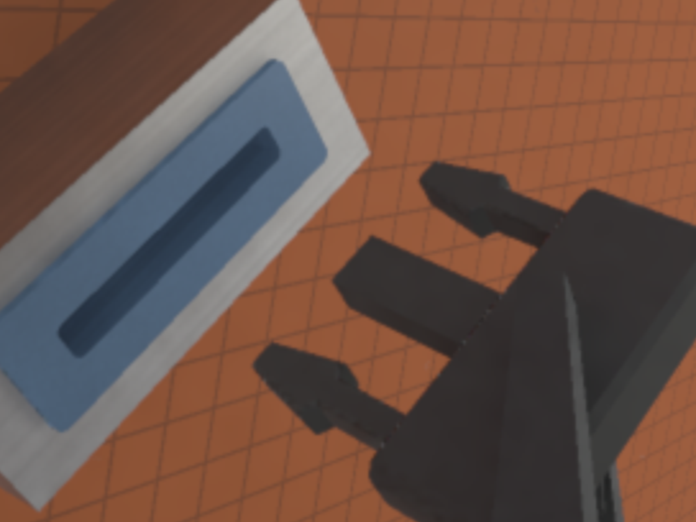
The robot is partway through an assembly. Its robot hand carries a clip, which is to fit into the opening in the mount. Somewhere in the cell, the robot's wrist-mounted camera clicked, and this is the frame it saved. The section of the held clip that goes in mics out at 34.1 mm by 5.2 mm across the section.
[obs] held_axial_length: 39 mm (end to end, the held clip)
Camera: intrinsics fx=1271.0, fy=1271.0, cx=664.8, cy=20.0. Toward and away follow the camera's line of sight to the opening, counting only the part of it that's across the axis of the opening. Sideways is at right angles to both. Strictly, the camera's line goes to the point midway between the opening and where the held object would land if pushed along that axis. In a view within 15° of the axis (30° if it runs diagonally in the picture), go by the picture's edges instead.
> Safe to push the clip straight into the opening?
No. Tilt the clip's rear end 3° up in the image and 3° farther from the camera, pivoting on its leading end. Roll it 3° clockwise, as seen from its rear end. Shift the clip 4 mm down in the image. Then slide it straight in.
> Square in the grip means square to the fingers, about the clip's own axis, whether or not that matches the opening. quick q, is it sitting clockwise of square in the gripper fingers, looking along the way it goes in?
no
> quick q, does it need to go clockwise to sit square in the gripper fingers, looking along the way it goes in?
yes
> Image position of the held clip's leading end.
(357, 269)
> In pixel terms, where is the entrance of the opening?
(177, 236)
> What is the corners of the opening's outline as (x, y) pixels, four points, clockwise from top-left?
(54, 331), (266, 123), (283, 155), (78, 362)
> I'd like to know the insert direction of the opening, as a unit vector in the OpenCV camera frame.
[-0.85, -0.20, 0.49]
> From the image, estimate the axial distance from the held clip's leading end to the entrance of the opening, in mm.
27 mm
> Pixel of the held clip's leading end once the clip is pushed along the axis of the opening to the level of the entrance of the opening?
(195, 205)
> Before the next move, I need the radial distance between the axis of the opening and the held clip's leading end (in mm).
4 mm
